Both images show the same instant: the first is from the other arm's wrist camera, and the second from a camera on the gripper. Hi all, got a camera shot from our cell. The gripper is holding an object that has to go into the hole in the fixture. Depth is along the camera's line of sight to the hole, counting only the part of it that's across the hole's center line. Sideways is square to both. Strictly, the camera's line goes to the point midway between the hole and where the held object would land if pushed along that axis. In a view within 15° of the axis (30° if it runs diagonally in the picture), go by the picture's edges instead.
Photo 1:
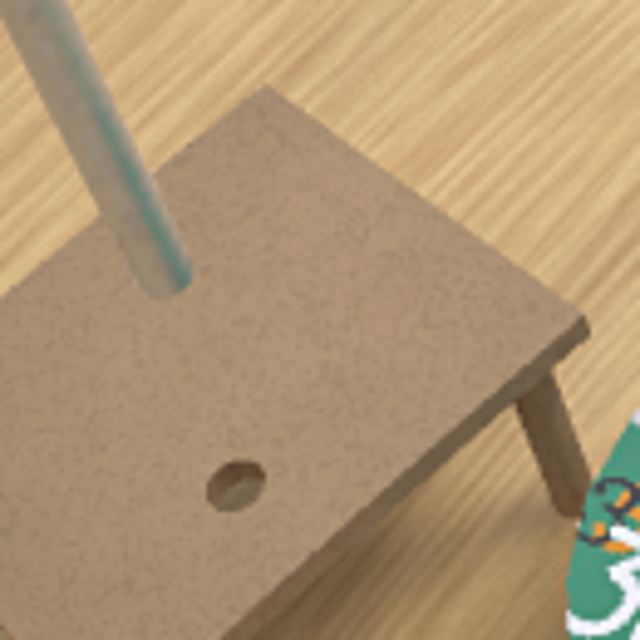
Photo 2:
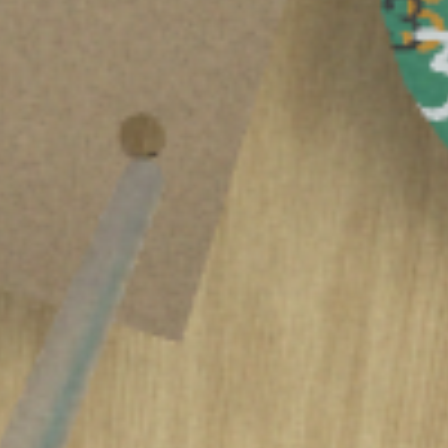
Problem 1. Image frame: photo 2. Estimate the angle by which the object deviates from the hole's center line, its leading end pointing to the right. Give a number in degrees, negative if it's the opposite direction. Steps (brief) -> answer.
Leading end at (142, 181)
50 mm back along its center line: (84, 321)
If it were straight, that would be at (81, 321)
The difference has a component of 2.4 px to the right
At about 10.54 px/mm, that's 2.4 / 10.54 = 0.2 mm
Its rear end leans asin(0.2 / 50) = 0° that way
Answer: 0
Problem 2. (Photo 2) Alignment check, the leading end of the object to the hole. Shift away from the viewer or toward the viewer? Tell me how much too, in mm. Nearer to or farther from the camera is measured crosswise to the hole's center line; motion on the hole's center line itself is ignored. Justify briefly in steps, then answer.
Photo 2: leading end at (142, 181), hole at (141, 136)
Photo 1: leading end at (167, 276), hole at (235, 485)
Let g be the gap along the axis, d the offset away from photo 2's camera, and s the offset to the right in photo 2
s ≈ 2.3 mm
In photo 2 it looks 4.6 mm out along the axis: 0.27 g + 0.96 d - 0.01 s = 4.6
In photo 1 it looks 18.6 mm out along the axis: 0.67 g - 0.07 d - 0.74 s = 18.6
Solving: g = 29.9 mm, d = -3.6 mm
Answer: 3.6 mm away
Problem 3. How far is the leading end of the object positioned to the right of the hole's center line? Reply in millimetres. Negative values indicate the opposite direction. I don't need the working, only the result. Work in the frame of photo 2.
2.3
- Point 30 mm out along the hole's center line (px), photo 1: (121, 283)
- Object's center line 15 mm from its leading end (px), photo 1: (106, 156)
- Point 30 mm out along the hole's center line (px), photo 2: (111, 200)
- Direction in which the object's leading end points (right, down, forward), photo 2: [0.10, -0.34, 0.94]
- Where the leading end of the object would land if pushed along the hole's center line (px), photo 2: (169, 119)
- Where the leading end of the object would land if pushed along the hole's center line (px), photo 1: (276, 478)
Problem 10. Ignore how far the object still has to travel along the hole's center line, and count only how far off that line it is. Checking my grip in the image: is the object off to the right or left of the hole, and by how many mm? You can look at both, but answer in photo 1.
Right, 3.8 mm
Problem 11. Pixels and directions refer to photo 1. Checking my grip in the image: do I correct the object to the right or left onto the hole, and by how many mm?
Left, 3.8 mm
